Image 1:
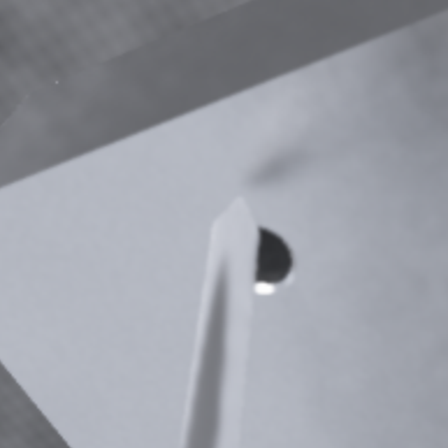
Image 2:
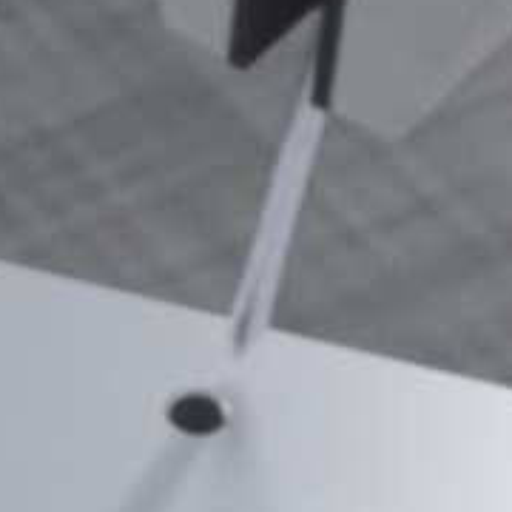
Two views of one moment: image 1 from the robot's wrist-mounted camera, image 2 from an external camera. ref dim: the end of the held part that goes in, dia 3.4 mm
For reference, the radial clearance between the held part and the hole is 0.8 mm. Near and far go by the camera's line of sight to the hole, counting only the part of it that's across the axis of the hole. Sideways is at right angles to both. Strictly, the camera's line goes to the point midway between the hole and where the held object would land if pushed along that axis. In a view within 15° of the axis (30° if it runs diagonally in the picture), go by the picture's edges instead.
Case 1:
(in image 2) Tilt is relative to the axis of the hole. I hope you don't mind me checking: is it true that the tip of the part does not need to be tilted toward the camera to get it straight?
No
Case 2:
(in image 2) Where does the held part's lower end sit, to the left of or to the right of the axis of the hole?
right
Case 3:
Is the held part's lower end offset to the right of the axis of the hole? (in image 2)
yes
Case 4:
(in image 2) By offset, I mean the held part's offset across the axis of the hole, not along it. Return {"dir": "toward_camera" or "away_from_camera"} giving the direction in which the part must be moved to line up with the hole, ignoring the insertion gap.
{"dir": "toward_camera"}
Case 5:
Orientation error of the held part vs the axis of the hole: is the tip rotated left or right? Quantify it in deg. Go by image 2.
left, 5°
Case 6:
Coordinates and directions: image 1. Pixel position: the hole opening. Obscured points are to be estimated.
(260, 260)
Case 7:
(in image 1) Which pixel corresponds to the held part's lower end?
(240, 199)
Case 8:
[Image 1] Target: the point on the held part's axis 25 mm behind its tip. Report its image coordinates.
(216, 393)
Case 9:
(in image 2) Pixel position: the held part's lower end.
(236, 362)
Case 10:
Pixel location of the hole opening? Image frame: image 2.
(197, 410)
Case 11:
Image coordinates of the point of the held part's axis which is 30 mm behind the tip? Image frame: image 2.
(300, 143)
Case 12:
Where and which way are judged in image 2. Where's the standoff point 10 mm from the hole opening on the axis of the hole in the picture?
(206, 332)
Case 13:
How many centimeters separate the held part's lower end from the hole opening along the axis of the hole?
0.15 cm
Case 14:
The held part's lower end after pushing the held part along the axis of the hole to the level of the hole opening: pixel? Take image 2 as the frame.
(234, 374)
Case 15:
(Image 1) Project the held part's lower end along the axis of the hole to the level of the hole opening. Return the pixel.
(244, 190)
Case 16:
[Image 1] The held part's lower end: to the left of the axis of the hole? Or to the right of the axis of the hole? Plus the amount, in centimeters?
left, 0.32 cm
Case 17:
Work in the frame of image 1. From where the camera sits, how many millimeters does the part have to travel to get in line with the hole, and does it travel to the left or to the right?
3.2 mm, to the right
